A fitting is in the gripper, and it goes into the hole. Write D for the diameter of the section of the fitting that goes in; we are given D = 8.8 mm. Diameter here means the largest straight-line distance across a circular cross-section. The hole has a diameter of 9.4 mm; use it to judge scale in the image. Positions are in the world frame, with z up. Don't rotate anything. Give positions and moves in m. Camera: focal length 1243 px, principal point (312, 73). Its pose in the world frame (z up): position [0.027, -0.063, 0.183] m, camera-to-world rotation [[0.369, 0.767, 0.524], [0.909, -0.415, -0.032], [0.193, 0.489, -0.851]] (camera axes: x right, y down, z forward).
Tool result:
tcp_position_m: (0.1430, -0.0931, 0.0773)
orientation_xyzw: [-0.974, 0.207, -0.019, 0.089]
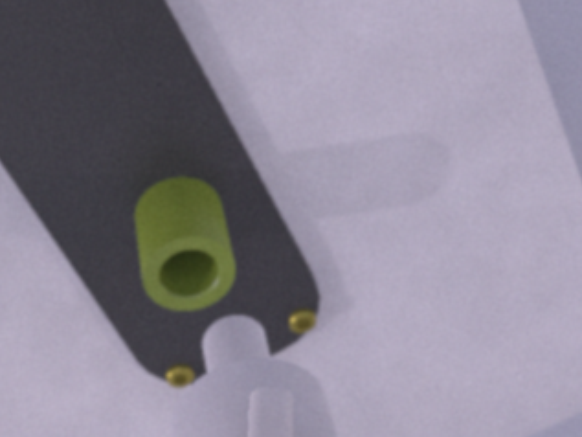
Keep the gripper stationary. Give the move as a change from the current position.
(0.0000, 0.0000, 0.0000)
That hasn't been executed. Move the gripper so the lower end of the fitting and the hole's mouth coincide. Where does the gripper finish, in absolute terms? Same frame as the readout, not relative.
(0.1478, -0.0993, 0.0536)
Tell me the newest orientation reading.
[-0.974, 0.207, -0.019, 0.089]
